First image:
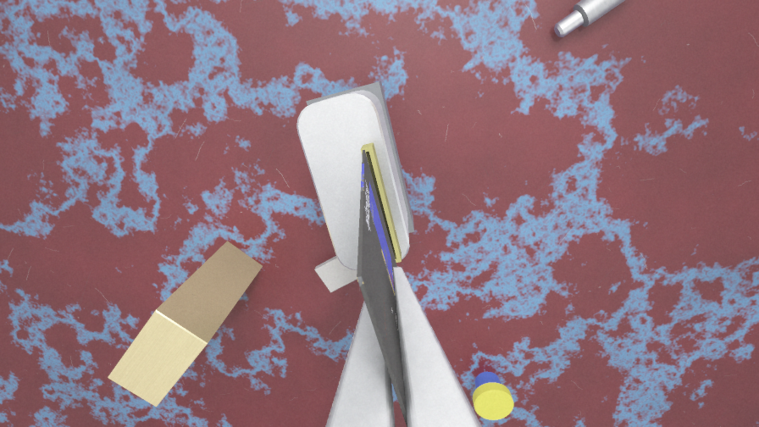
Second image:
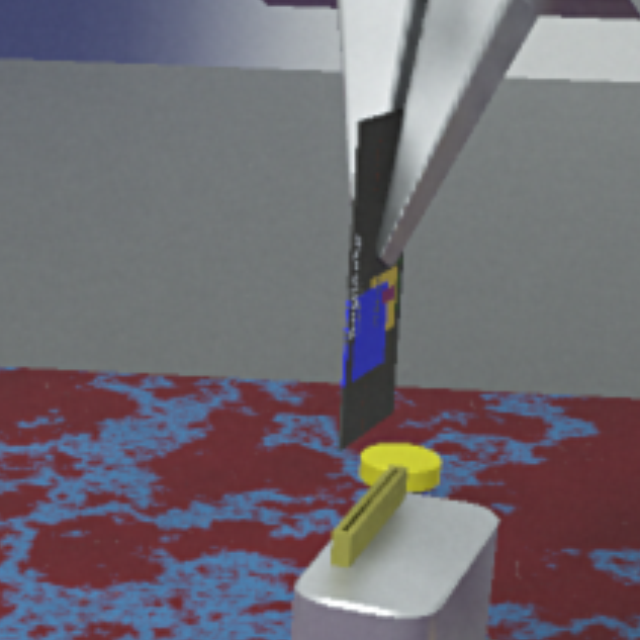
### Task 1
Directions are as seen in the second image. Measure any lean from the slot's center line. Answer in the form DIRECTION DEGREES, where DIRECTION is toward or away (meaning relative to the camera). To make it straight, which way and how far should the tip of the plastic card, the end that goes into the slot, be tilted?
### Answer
away 7
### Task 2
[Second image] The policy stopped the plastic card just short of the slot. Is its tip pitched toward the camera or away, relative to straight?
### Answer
Its tip is pitched toward the camera.
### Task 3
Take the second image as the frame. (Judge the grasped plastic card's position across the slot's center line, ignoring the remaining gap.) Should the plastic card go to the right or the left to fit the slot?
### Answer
It should go to the right.
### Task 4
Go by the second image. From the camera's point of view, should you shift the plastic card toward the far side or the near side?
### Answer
The far side
